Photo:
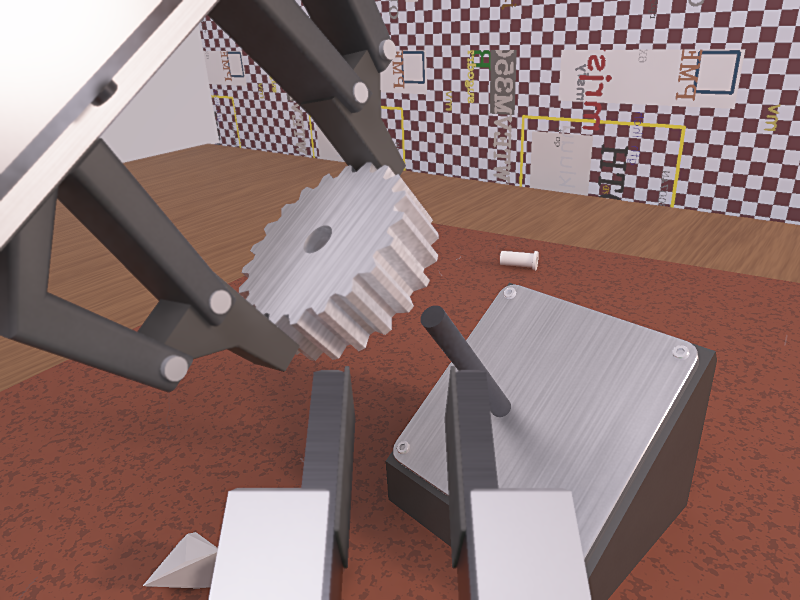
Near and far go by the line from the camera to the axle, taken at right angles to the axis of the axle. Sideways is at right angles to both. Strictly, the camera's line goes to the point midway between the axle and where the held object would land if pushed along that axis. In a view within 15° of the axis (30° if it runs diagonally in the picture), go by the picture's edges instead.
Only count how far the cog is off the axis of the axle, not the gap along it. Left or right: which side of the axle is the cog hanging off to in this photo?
left
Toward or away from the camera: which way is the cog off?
Toward the camera
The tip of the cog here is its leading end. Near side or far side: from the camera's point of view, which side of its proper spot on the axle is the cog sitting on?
Near side
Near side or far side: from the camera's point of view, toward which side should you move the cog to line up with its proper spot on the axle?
Far side
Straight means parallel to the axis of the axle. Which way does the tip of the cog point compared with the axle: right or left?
Right
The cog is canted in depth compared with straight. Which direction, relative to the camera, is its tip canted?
Toward the camera
